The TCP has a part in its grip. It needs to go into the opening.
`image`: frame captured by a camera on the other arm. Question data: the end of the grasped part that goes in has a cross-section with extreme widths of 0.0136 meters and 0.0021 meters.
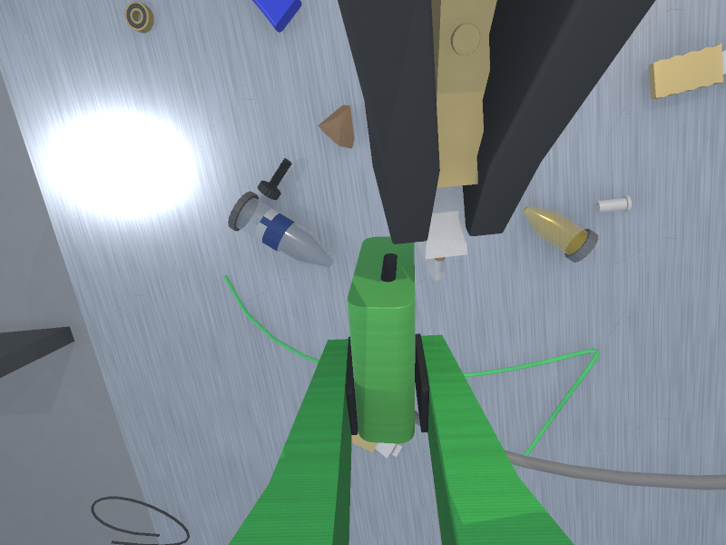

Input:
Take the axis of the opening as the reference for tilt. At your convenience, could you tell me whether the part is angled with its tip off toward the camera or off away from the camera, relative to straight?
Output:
Away
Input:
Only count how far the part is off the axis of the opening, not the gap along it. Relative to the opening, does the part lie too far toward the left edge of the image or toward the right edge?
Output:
It lies too far toward the right edge.
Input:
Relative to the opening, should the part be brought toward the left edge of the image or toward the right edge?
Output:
It should be brought toward the left edge.
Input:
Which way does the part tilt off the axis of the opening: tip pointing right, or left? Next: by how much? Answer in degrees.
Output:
left, 1.0°
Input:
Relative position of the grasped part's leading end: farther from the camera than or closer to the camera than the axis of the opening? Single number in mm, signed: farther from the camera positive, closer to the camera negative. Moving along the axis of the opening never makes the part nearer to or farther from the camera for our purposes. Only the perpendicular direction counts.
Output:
-1
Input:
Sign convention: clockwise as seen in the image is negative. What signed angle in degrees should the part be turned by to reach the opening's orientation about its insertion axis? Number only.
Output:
-13.5
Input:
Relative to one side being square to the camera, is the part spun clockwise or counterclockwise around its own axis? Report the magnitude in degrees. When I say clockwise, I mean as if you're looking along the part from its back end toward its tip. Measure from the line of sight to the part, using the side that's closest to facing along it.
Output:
counterclockwise, 17.1°
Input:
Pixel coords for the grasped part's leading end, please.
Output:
[430, 265]
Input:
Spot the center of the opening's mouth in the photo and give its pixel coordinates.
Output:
[389, 266]
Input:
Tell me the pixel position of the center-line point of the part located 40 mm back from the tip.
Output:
[440, 64]
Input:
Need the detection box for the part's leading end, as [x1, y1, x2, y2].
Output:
[419, 251, 443, 281]
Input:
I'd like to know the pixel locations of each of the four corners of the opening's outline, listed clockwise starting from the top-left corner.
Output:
[384, 253], [397, 253], [395, 281], [380, 281]
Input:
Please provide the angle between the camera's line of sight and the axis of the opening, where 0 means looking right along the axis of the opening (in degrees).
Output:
64.0°
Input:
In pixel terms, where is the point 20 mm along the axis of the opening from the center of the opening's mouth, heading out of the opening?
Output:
[386, 179]
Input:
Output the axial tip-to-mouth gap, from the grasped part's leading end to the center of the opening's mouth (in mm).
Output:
1 mm
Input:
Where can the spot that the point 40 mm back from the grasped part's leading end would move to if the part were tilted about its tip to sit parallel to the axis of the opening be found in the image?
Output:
[434, 63]
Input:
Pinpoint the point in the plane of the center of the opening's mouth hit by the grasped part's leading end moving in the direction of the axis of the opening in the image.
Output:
[430, 268]
